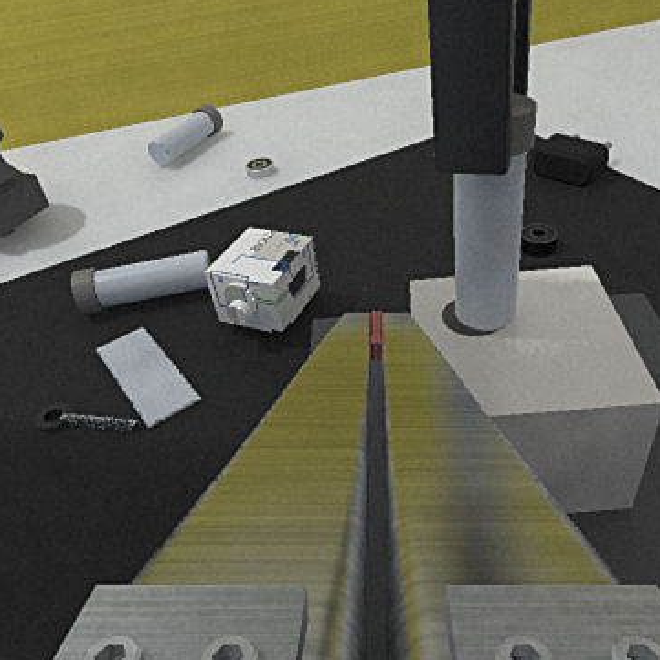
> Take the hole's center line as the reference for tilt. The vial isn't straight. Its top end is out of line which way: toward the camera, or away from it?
away
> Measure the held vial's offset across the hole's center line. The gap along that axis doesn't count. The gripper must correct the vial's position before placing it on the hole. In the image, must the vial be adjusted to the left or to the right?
To the left
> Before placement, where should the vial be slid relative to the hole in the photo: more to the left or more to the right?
It should be slid more to the left.
